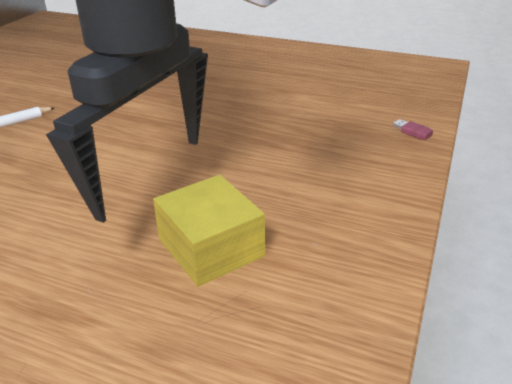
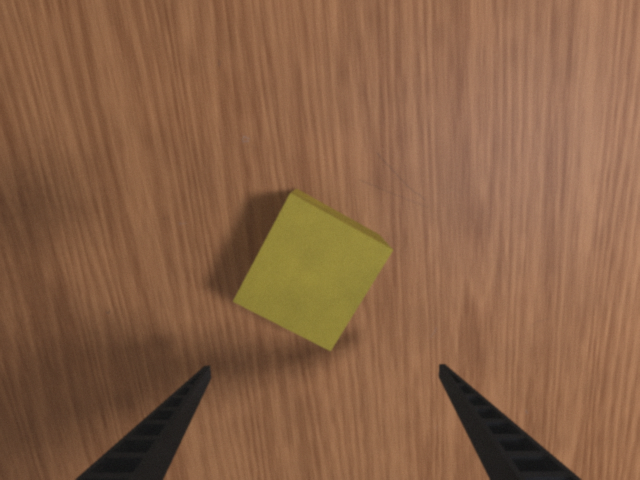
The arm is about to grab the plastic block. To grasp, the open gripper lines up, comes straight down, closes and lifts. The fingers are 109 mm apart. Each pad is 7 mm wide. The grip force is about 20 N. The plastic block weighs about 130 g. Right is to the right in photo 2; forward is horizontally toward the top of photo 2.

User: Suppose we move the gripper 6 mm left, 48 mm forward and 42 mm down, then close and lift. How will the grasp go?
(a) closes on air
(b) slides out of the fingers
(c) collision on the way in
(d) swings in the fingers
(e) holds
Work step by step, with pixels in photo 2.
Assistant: Open fingertips: (219, 253) and (409, 251)
Their height above the table: 13 mm
Way in: clear.
The fingers overlap it by 26 mm from their tips.
Width at the pads: 69 mm
Once gripped, the pads press on it about 25° from head-on.
Weight: about 130 g
Center of mass: (312, 265), 7 mm horizontally from the middle of where it's gripped
The pads can hold that.
Answer: e
